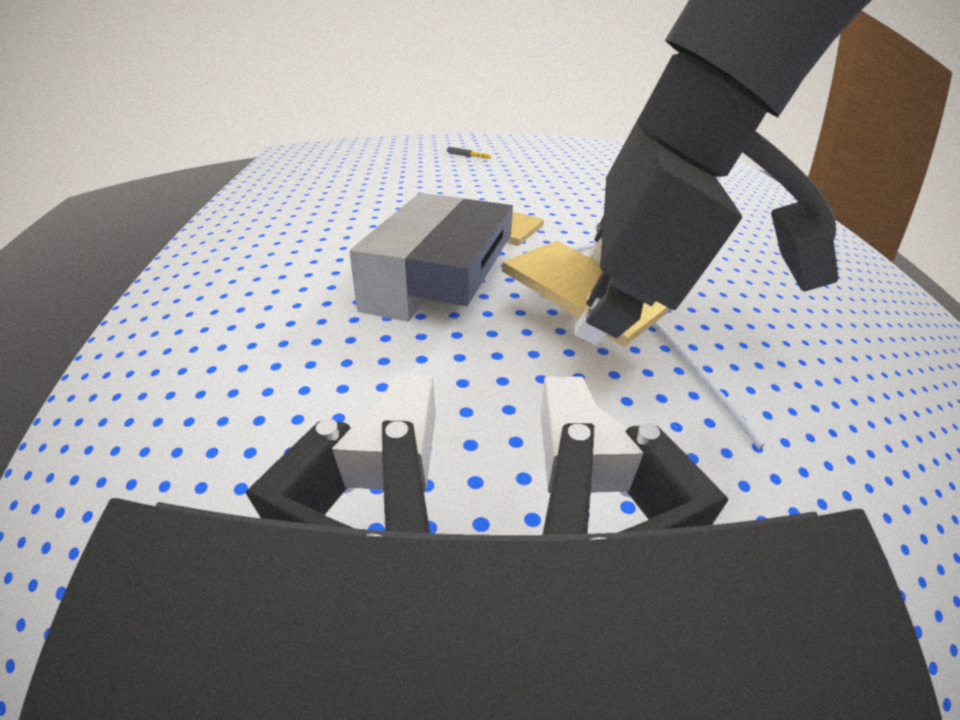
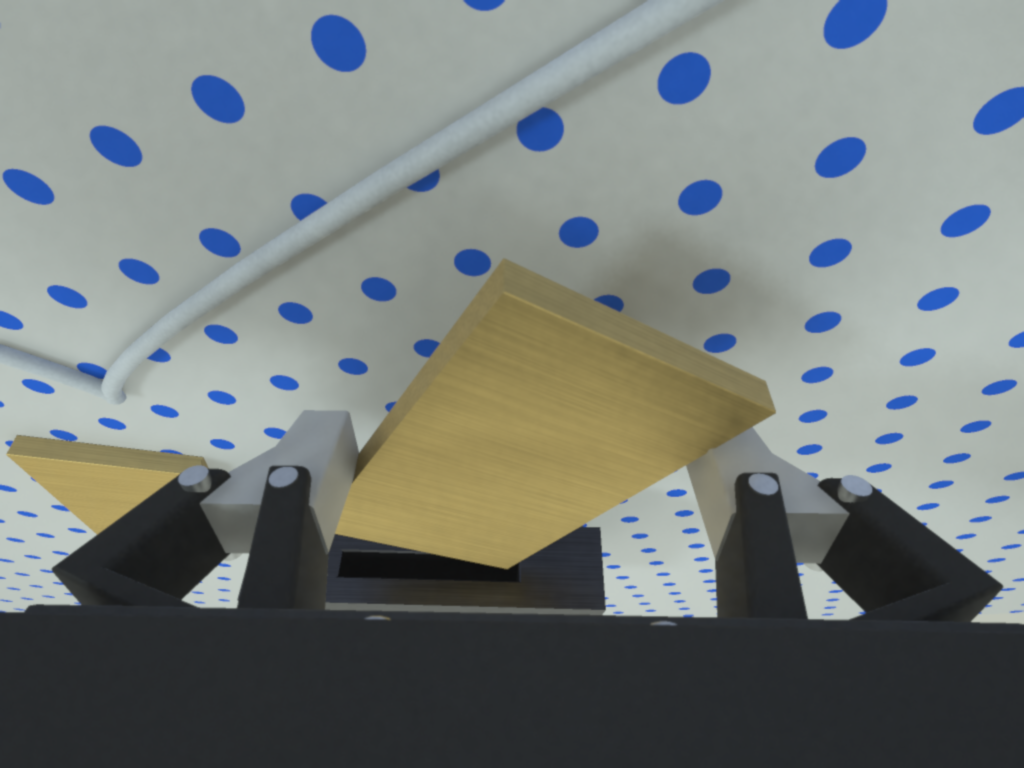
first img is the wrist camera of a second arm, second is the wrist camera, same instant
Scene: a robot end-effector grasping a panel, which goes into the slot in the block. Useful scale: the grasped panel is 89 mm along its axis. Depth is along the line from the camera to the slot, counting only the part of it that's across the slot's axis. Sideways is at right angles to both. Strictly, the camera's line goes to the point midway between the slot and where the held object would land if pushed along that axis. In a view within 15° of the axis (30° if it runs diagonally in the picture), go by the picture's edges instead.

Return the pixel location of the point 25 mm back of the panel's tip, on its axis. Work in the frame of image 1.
(561, 271)
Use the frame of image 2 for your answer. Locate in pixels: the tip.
(419, 538)
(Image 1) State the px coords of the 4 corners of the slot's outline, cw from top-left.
(503, 227), (503, 237), (480, 272), (481, 261)
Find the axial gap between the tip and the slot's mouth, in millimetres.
25
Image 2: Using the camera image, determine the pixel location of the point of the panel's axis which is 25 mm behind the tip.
(463, 502)
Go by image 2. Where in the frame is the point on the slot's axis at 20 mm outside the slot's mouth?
(422, 544)
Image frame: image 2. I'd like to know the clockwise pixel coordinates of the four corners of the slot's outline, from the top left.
(341, 550), (519, 555), (519, 580), (337, 575)
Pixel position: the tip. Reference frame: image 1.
(530, 254)
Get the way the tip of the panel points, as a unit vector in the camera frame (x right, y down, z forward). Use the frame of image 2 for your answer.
[-0.51, 0.51, 0.69]
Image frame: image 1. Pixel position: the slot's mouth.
(493, 248)
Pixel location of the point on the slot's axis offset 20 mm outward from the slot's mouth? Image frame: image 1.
(523, 253)
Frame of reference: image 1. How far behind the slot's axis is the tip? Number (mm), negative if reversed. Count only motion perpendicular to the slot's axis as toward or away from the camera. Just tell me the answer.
0
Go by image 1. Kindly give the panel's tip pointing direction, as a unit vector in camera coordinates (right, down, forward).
[-0.69, -0.53, 0.49]
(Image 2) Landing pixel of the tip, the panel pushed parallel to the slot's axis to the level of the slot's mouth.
(428, 565)
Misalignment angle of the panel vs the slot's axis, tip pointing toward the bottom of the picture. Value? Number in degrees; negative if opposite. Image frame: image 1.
-16
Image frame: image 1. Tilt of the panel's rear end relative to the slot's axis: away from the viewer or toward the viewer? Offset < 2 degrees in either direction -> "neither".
toward
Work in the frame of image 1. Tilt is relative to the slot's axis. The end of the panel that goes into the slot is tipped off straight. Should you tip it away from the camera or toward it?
toward
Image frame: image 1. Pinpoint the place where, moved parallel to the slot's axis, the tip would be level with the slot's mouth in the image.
(493, 248)
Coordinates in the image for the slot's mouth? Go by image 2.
(429, 565)
